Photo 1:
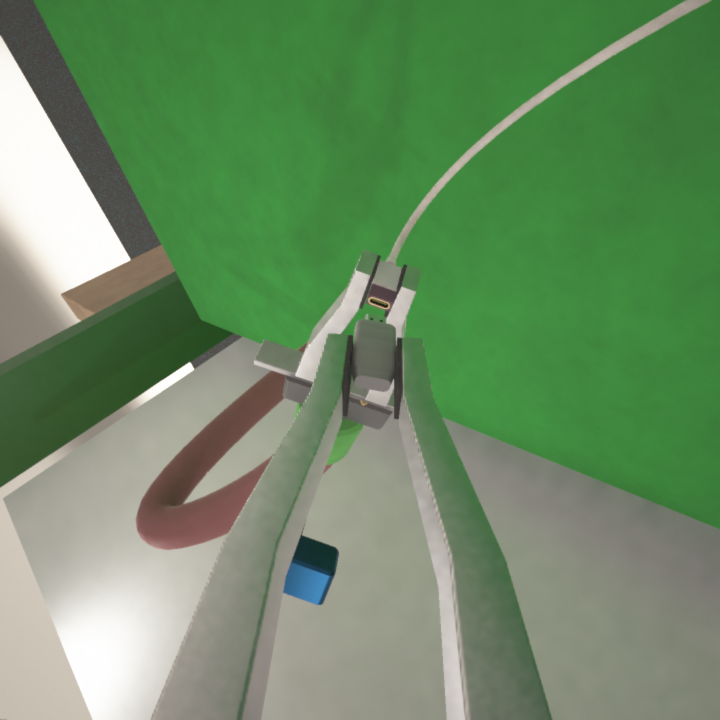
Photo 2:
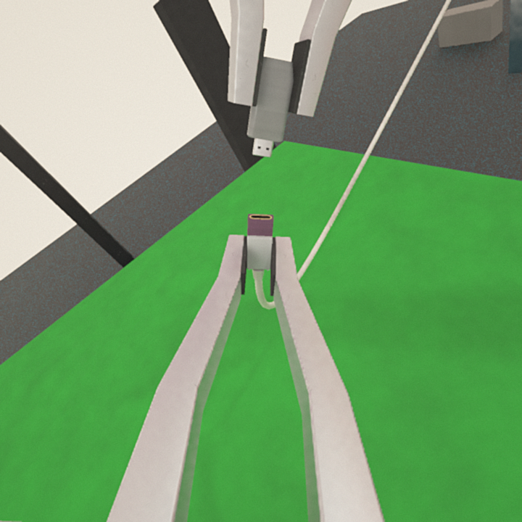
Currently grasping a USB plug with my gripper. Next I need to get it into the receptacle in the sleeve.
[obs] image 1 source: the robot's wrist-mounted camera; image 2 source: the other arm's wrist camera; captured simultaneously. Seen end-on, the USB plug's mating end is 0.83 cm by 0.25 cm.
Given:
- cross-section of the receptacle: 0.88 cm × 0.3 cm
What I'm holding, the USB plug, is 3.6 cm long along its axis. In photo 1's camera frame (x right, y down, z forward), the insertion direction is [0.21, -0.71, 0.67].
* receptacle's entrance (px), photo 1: (379, 303)
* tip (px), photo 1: (376, 317)
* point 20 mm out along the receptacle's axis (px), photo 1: (370, 333)
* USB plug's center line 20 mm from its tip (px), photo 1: (374, 351)
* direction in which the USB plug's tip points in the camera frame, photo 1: [0.06, -0.67, 0.74]
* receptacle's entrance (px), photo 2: (260, 217)
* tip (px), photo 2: (261, 155)
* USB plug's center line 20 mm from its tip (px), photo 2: (270, 105)
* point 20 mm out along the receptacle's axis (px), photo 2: (262, 172)
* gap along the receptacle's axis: 0.0232 m
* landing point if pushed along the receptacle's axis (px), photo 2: (260, 205)
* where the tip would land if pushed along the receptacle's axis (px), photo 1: (386, 281)
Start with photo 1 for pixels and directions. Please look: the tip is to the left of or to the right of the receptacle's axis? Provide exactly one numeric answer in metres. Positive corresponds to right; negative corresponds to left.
0.0004
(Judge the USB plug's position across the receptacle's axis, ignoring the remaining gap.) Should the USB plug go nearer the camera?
No
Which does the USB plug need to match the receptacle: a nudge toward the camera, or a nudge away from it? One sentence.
It needs a nudge away from the camera.
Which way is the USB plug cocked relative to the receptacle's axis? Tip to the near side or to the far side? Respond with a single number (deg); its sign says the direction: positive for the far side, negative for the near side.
7
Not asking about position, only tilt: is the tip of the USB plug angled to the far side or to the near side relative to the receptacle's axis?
far side
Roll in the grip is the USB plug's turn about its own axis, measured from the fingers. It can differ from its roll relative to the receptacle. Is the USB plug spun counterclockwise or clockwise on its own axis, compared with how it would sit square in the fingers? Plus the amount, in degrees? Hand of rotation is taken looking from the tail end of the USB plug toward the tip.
10° clockwise
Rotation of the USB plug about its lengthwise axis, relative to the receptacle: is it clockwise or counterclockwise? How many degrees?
4° counterclockwise
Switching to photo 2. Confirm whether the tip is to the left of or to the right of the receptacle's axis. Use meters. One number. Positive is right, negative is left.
-0.0005
